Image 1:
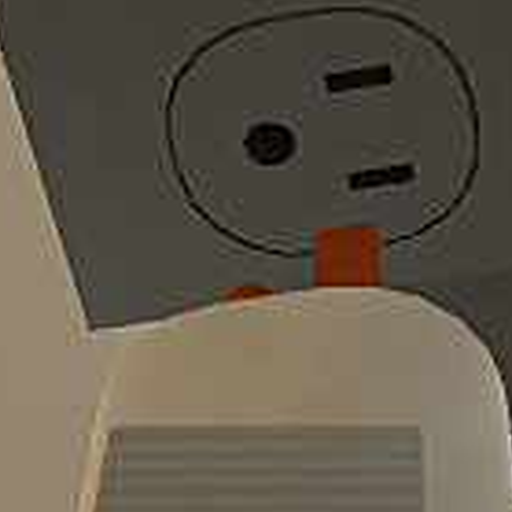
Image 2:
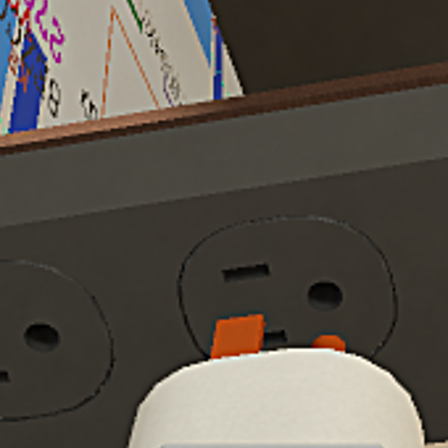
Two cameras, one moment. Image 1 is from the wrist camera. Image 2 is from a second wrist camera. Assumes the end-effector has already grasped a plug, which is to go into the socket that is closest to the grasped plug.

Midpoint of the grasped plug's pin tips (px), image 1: x=309, y=289
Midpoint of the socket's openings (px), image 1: x=323, y=135
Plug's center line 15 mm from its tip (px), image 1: x=305, y=399
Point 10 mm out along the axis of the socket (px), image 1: x=320, y=192
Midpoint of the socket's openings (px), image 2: x=287, y=302
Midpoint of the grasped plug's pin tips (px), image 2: x=287, y=352
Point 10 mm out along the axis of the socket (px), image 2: x=283, y=344
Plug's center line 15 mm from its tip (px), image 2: x=280, y=428
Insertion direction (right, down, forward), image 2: [0.03, -0.38, 0.92]
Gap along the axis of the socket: 18.4 mm
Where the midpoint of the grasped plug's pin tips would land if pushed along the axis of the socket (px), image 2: x=293, y=272
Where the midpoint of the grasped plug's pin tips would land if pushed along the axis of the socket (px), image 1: x=314, y=177
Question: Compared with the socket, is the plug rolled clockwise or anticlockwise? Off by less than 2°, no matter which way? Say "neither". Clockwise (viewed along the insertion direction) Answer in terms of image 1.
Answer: neither
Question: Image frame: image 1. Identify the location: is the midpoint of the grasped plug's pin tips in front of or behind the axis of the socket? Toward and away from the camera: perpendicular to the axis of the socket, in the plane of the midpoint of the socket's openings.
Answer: Behind
